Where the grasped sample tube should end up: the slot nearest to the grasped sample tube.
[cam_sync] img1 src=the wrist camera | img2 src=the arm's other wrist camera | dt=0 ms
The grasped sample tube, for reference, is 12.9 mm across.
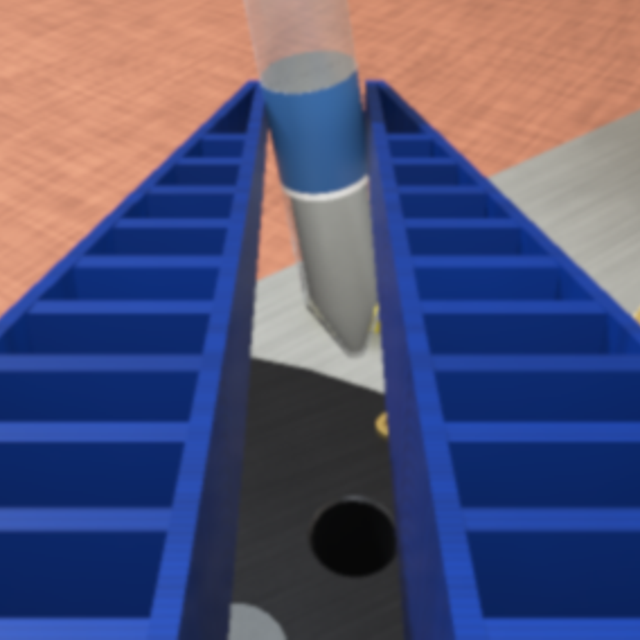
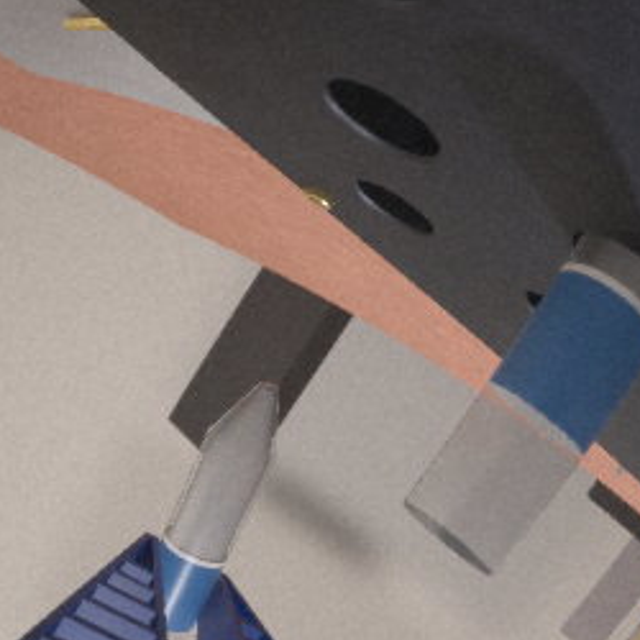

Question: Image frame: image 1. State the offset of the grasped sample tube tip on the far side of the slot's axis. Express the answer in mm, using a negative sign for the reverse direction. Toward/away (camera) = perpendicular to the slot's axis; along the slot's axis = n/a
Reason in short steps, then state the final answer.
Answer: Image 1: tip at [355, 350], slot at [354, 534]
Image 2: tip at [270, 384], slot at [393, 208]
Let g be the gap along the axis, d the offset away from image 1's camera, and s the offset to the right in image 1
s ≈ -0.3 mm
In image 1 it looks 25.5 mm out along the axis: 0.6 g + 0.8 d = 25.5
In image 2 it looks 36.2 mm out along the axis: 0.96 g + 0.25 d - 0.07 s = 36.2
Solving: g = 36.5 mm, d = 4.5 mm
Answer: 4.5
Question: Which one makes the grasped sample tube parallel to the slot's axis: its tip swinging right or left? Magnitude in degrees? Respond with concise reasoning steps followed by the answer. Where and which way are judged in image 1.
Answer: Tip at [355, 350]
50 mm back along its center line: [305, 58]
If it were straight, that would be at [361, 55]
The difference has a component of 55.6 px left
At about 7.66 px/mm, that's 55.6 / 7.66 = 7.3 mm
Its back end leans asin(7.3 / 50) = 8° that way, so its tip points right
Answer: Left, 8°
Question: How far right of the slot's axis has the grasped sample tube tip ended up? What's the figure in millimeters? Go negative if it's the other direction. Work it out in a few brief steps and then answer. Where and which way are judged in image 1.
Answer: Tip at [355, 350], slot at [354, 534]
Gap along the axis ≈ 36.3 mm
Pushed straight in, it lands at [352, 511]
Its miss has a component of 1.8 px left
Scale that way ≈ 5.84 px/mm
Offset = 1.8 / 5.84 = 0.3 mm
Answer: -0.3
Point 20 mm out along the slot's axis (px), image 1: [355, 449]
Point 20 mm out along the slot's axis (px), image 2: [328, 306]
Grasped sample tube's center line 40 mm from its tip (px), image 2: [180, 577]
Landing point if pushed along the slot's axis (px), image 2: [385, 210]
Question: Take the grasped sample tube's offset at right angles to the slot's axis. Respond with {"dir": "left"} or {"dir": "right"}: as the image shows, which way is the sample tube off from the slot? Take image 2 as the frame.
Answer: {"dir": "left"}
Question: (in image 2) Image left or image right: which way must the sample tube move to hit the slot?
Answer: Image right
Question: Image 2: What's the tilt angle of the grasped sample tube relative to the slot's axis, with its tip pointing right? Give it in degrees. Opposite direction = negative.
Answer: -8
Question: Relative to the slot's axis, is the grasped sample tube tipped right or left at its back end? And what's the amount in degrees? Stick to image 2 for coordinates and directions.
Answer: Right, 8°
